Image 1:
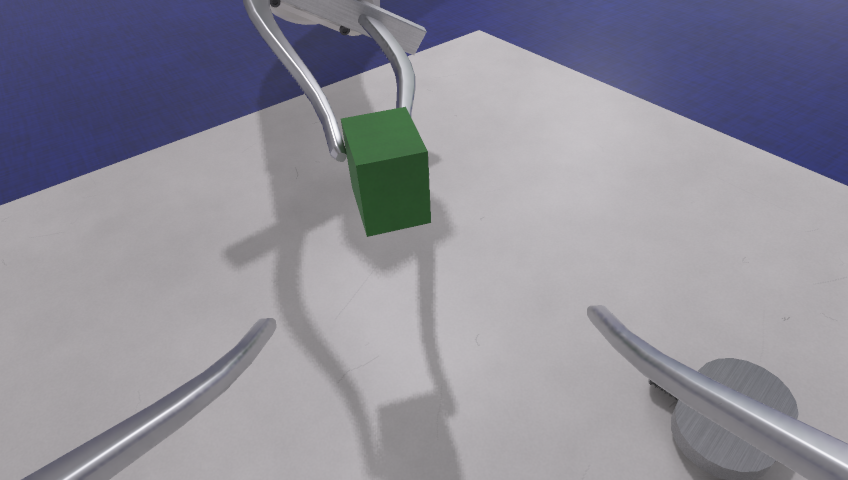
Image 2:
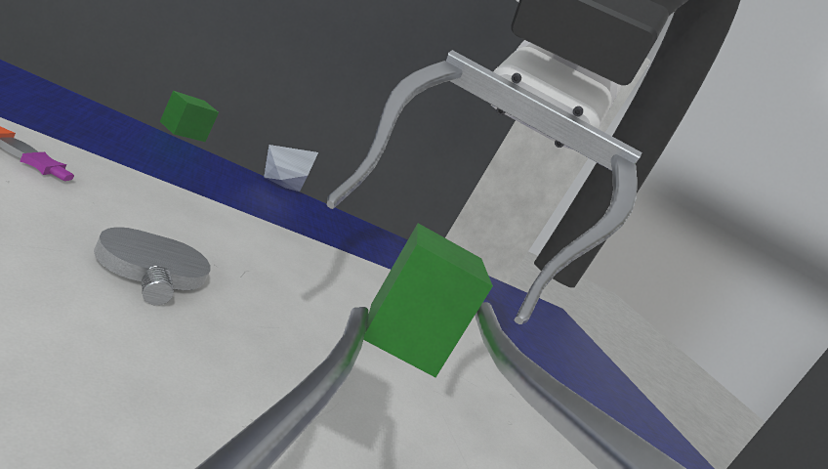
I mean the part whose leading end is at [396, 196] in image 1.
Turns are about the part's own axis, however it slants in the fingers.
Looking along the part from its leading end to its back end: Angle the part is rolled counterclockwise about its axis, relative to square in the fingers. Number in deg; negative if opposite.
32
